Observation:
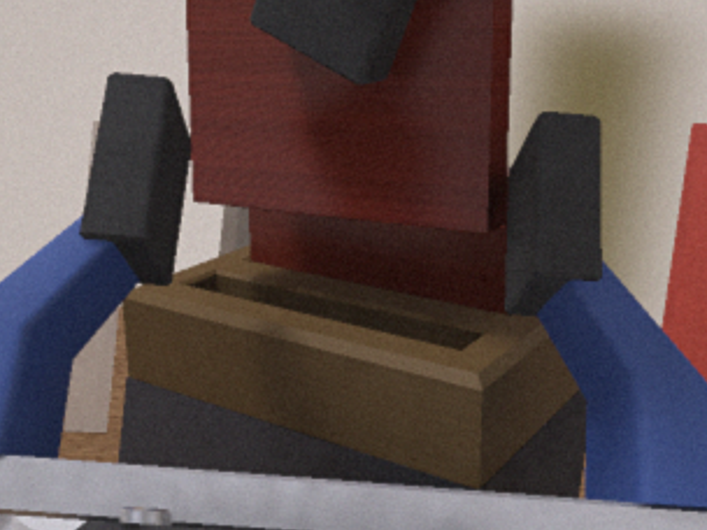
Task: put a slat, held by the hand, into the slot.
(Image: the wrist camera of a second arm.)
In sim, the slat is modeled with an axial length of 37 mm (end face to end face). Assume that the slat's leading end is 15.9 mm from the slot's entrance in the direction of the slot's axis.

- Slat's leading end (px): (338, 213)
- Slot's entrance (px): (323, 304)
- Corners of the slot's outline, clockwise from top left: (183, 283), (215, 270), (485, 330), (459, 348)
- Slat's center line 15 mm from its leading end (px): (338, 117)
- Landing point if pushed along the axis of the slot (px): (340, 308)
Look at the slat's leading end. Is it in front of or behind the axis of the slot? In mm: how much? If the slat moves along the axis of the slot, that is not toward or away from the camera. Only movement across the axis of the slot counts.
In front, 1.9 mm
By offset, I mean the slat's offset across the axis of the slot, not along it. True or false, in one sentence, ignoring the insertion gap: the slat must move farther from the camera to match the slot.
True, it must move farther from the camera.
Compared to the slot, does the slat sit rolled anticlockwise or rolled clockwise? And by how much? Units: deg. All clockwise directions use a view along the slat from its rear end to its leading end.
Anticlockwise, 3°
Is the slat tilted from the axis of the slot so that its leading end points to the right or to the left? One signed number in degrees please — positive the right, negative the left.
-1
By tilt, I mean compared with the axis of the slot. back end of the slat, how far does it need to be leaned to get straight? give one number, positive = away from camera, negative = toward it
-5°
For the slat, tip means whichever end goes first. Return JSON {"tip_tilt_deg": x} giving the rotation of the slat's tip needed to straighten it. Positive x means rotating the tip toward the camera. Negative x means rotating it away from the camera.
{"tip_tilt_deg": -5}
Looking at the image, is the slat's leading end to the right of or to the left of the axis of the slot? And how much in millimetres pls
Right, 2.7 mm
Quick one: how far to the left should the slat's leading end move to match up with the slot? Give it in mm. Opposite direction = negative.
2.7
